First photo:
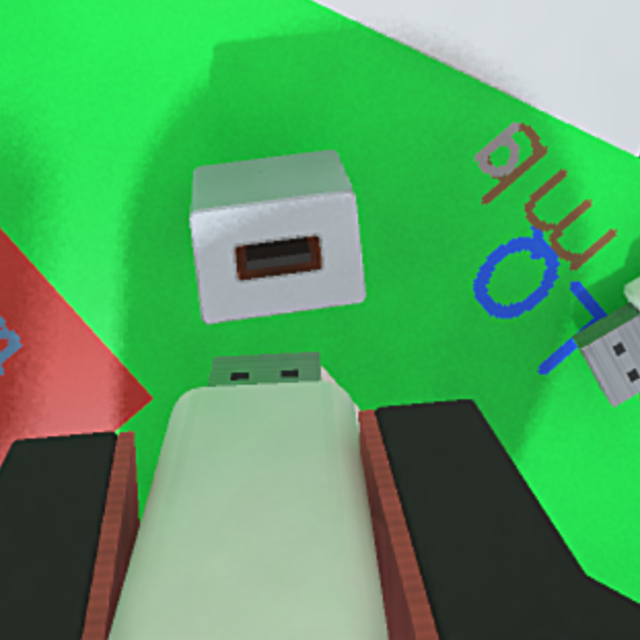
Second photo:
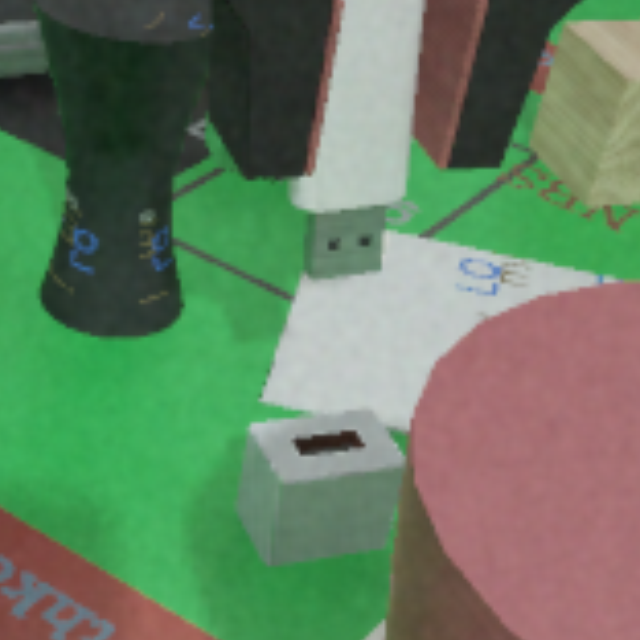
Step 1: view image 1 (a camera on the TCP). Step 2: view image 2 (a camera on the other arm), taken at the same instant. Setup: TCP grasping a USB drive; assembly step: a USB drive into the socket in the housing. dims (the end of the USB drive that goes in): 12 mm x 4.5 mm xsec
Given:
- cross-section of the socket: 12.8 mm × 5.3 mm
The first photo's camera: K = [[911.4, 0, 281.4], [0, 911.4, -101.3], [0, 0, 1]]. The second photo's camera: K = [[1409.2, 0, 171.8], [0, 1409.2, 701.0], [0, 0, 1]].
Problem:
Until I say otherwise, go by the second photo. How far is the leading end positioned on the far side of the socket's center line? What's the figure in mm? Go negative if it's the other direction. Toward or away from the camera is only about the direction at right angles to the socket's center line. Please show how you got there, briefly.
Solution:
The second photo: leading end at (341, 271), socket at (328, 443)
The first photo: leading end at (267, 374), socket at (278, 257)
Let g be the gap along the axis, d the offset away from the second photo's camera, and s the offset to the right in the second photo
s ≈ -3.9 mm
In the second photo it looks 27.2 mm out along the axis: 0.81 g + 0.59 d + 0.01 s = 27.2
In the first photo it looks 11.7 mm out along the axis: 0.41 g - 0.77 d + 0.49 s = 11.7
Solving: g = 33.5 mm, d = 0.2 mm
So: +0.2
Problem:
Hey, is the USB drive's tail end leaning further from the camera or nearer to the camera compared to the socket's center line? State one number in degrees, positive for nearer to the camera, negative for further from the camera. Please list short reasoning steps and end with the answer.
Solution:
If it were straight, the USB drive would be seen about 60° from end-on
It's seen about 65° from end-on
Its tail end leans 65 - 60 = 5° further from the camera, so its leading end points nearer to the camera
So: -5
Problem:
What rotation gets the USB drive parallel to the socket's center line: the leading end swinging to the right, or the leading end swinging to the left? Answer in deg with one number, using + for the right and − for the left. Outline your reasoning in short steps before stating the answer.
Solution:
Leading end at (341, 271)
30 mm back along its center line: (355, 78)
If it were straight, that would be at (379, 88)
The difference has a component of 25.6 px to the left
At about 6.8 px/mm, that's 25.6 / 6.8 = 3.8 mm
Its tail end leans asin(3.8 / 30) = 7° that way, so its leading end points to the right
So: -7
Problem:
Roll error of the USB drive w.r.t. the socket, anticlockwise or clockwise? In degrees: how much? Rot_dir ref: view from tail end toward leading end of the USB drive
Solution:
clockwise, 3°
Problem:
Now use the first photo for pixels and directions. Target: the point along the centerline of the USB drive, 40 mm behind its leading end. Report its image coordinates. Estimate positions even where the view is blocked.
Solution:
(250, 626)
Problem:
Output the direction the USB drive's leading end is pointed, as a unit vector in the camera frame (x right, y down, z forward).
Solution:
[0.01, 0.09, 1.00]
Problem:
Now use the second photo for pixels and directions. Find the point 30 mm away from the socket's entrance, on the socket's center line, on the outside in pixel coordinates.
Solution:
(360, 296)
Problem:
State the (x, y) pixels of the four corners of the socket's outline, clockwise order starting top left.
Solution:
(290, 438), (355, 430), (366, 447), (301, 457)
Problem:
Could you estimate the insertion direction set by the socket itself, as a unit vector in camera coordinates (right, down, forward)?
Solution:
[-0.09, 0.67, 0.74]
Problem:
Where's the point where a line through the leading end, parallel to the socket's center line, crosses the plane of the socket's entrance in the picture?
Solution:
(307, 438)
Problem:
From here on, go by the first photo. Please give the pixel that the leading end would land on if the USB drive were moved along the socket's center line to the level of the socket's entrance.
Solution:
(255, 247)
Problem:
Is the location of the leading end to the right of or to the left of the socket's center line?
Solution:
left
